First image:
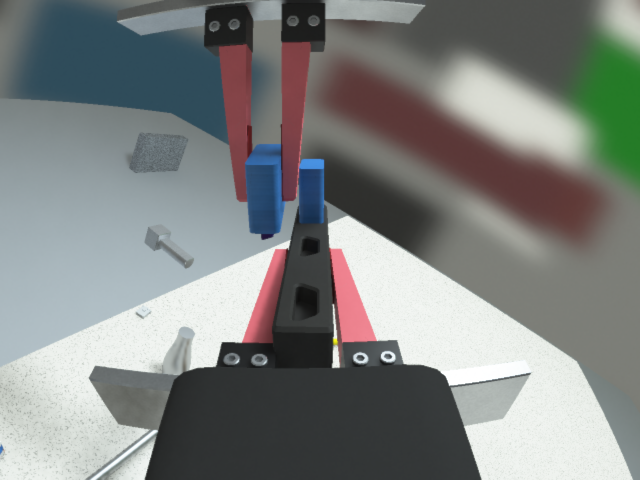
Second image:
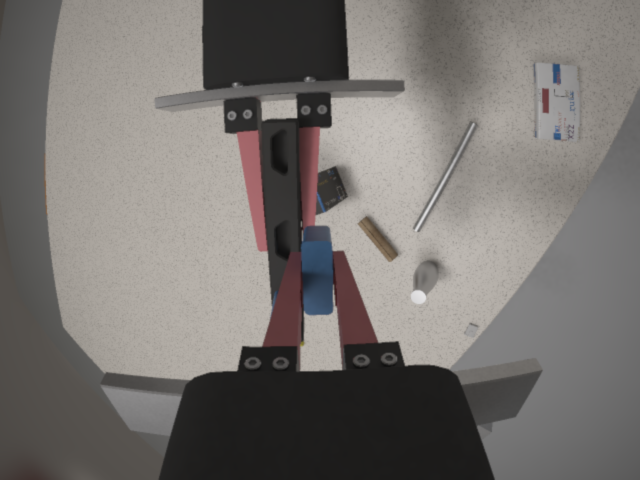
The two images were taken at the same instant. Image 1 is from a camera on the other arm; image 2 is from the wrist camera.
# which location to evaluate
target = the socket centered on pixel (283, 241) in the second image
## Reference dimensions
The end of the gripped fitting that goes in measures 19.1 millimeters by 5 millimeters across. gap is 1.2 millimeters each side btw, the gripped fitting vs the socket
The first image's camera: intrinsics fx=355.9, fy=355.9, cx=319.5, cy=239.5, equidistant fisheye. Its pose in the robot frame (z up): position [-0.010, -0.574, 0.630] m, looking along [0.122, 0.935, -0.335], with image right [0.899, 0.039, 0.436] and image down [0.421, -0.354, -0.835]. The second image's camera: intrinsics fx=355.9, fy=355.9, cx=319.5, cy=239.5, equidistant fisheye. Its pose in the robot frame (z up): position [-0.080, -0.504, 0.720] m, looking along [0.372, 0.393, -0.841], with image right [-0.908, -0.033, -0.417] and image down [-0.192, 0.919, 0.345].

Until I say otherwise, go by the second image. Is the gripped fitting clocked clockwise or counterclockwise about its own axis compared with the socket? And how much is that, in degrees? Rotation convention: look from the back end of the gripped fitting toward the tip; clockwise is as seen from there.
Counterclockwise, 1 degree
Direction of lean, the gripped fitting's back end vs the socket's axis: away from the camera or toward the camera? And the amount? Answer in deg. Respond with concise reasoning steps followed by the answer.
Tip at (318, 254)
30 mm back along its center line: (317, 275)
If it were straight, that would be at (318, 283)
The difference has a component of 7.8 px toward the camera
At about 2.04 px/mm, that's 7.8 / 2.04 = 3.8 mm
Its back end leans asin(3.8 / 30) = 7° that way, so its tip points away from the camera
Answer: Toward, 7 degrees
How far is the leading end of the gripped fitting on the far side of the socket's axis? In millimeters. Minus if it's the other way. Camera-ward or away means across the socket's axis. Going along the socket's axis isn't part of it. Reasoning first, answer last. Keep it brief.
The second image: tip at (318, 254), socket at (283, 241)
The first image: tip at (269, 230), socket at (309, 245)
Let g be the gap along the axis, d the offset away from the second image's camera, and s the offset to the right in the second image
s ≈ 18.5 mm
In the second image it looks 2.7 mm out along the axis: 0.4 g + 0.91 d - 0.12 s = 2.7
In the first image it looks 6.8 mm out along the axis: 0.93 g + 0.38 d + 0.05 s = 6.8
Solving: g = 5.0 mm, d = 3.2 mm
Answer: 3.2
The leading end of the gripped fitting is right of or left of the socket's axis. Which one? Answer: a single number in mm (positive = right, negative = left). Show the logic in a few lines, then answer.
Tip at (318, 254), socket at (283, 241)
Gap along the axis ≈ 5.0 mm
Pushed straight in, it lands at (318, 250)
Its miss has a component of 35.7 px right
Scale that way ≈ 1.93 px/mm
Offset = 35.7 / 1.93 = 18.5 mm
Answer: 18.5
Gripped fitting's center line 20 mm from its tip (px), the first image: (267, 188)
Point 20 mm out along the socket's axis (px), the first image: (309, 200)
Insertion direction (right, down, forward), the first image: [-0.01, 0.93, 0.36]
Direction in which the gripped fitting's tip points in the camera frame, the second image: [0.00, -0.26, 0.97]
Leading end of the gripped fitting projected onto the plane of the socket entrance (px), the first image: (269, 240)
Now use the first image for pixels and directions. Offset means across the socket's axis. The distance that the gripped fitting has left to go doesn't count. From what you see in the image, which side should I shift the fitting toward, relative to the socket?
The right
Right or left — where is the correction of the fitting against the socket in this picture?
Right
